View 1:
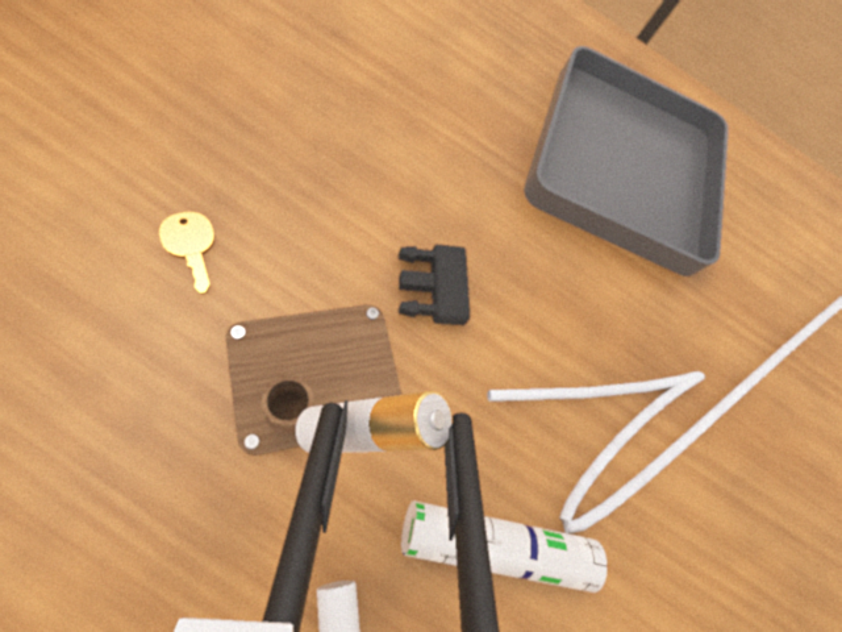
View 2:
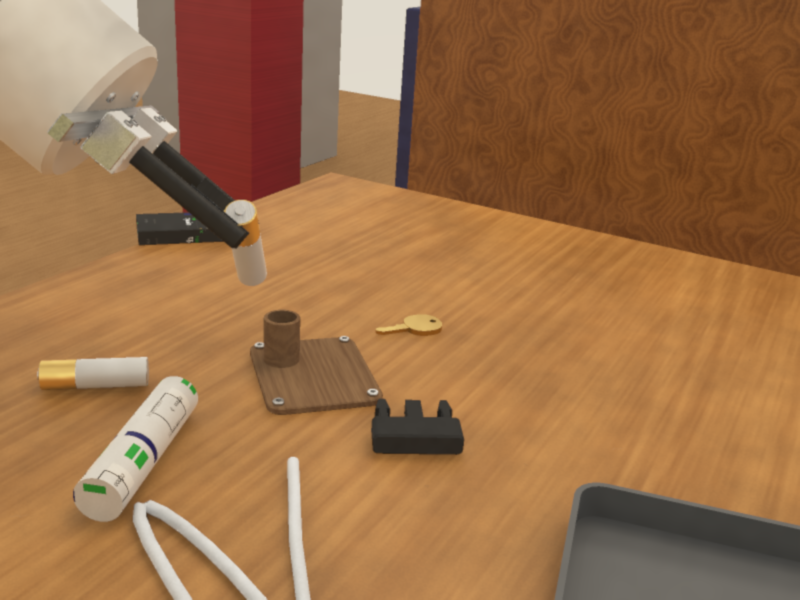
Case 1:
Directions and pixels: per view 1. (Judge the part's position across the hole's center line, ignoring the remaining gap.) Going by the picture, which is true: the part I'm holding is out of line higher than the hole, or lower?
lower
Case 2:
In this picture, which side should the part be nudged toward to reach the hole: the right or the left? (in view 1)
It should be nudged toward the left.
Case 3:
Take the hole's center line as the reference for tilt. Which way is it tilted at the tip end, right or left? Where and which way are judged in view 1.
left
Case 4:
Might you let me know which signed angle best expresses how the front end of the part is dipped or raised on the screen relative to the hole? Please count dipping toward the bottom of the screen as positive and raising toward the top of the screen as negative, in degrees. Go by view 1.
-3°
